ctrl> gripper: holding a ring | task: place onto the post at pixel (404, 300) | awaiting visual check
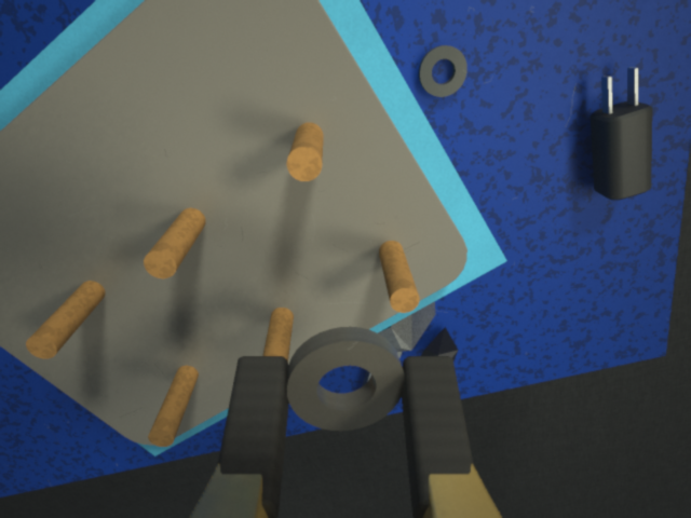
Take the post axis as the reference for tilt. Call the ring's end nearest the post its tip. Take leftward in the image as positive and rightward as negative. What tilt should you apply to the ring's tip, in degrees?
-4°
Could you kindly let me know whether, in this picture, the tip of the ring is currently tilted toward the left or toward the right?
The tip is tilted toward the left.
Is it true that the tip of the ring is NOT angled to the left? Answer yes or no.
no
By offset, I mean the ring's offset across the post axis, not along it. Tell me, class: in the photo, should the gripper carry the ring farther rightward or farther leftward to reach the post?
It should carry it farther rightward.
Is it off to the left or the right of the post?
left
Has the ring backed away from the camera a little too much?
Yes
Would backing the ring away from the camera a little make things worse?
Yes
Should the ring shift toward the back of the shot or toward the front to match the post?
Toward the front
